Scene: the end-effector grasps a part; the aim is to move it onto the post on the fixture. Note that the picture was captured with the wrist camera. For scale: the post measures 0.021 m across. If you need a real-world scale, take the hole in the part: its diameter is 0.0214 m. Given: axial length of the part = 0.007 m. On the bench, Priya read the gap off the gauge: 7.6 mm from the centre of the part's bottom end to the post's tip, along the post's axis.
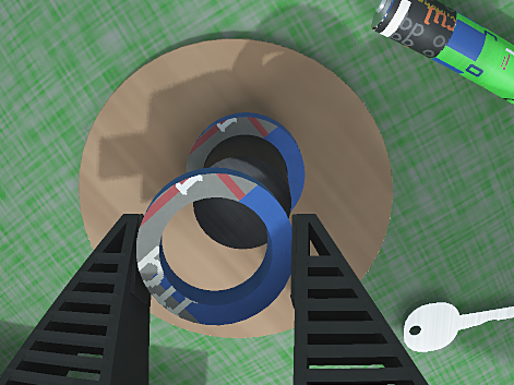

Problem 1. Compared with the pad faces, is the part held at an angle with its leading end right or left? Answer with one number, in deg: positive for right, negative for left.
-14
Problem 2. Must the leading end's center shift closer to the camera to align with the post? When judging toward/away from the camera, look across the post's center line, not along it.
Yes
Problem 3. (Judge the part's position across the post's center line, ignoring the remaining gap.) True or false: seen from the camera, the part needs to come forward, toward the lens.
True
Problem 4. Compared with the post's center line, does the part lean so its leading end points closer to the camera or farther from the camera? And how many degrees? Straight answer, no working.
Farther, 8°
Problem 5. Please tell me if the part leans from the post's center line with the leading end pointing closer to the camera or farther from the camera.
Farther
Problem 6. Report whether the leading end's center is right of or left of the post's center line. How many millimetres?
Left, 4.3 mm
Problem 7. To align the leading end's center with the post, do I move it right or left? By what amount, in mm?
Right, 4.3 mm
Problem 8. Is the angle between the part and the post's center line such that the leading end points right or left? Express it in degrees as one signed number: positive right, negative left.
-5
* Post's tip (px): (242, 204)
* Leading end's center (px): (214, 241)
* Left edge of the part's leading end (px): (141, 231)
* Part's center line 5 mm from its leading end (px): (215, 249)
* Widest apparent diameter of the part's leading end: 148 px
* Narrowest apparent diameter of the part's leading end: 141 px
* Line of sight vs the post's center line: 20°
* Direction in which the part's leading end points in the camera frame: [-0.23, -0.24, 0.94]
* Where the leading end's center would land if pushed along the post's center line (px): (217, 227)
